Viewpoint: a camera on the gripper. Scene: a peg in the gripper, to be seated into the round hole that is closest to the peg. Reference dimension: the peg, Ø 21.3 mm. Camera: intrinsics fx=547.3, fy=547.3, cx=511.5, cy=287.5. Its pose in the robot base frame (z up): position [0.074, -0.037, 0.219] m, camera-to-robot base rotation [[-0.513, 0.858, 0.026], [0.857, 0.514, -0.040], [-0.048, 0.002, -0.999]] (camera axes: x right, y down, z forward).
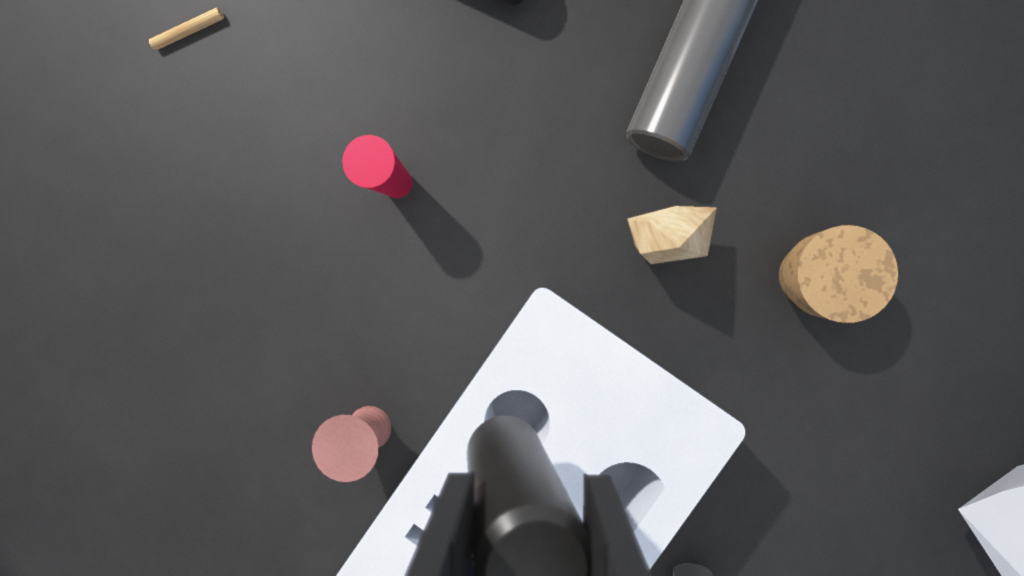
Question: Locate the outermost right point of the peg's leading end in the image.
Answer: (533, 449)

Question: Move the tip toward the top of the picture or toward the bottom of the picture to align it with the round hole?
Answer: Up

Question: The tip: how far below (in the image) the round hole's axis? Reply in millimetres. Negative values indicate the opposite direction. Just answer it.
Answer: 2.7

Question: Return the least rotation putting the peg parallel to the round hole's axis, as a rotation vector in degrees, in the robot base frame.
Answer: [8, 3, 0]

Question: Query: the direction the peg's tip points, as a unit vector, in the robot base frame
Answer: [0.06, -0.14, -0.99]

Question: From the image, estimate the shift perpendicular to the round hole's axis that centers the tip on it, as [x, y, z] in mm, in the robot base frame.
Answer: [-3.9, 1.2, 0.0]

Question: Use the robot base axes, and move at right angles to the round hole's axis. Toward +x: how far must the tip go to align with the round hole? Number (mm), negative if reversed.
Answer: -3.9

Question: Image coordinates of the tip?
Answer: (503, 450)

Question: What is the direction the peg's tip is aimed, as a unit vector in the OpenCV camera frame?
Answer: [-0.10, -0.02, 0.99]

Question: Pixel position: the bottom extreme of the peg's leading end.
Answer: (503, 480)

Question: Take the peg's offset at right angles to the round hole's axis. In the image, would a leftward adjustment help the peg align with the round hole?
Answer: No

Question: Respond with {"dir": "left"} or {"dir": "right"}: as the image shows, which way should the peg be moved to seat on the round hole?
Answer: {"dir": "right"}

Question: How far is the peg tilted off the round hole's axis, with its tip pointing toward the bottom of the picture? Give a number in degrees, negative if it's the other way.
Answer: -1

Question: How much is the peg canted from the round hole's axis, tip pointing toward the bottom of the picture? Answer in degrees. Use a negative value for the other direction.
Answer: -1

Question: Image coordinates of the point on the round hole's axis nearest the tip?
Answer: (514, 441)

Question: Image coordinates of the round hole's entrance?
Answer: (516, 422)

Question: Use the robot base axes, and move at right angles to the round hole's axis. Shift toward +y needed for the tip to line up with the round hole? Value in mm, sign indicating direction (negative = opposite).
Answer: 1.2

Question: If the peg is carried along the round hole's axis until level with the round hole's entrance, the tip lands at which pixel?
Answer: (507, 431)

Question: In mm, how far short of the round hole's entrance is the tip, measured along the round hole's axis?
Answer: Can't tell exactly when looking along the axis: roughly 14 to 34 mm. A look from the side would settle it.

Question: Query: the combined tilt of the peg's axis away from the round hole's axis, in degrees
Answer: 9
